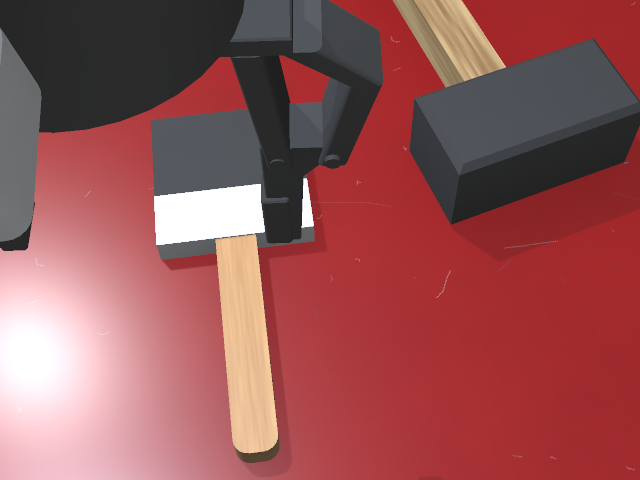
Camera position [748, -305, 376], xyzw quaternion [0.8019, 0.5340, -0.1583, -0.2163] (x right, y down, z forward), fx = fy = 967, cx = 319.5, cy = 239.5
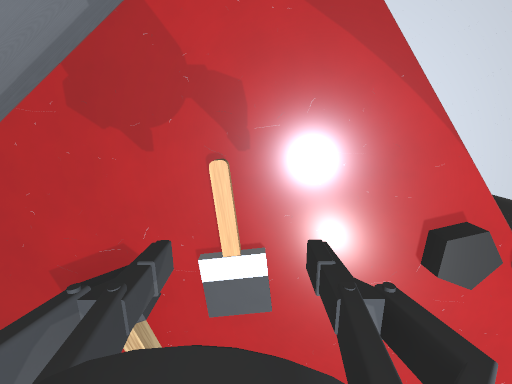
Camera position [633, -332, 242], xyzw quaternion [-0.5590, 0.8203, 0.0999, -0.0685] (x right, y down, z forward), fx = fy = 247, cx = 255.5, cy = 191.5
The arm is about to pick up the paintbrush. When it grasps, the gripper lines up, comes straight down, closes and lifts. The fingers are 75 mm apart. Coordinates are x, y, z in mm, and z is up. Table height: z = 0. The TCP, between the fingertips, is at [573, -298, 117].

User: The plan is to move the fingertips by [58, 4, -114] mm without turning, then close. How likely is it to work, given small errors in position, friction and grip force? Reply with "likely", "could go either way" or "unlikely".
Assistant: unlikely

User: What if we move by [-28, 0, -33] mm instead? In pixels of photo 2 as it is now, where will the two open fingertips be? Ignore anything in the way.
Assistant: [205, 266] and [310, 265]

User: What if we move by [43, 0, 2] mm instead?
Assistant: [134, 185] and [280, 184]

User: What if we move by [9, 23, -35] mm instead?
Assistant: [153, 230] and [261, 230]

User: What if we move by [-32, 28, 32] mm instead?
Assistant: [127, 365] and [285, 365]
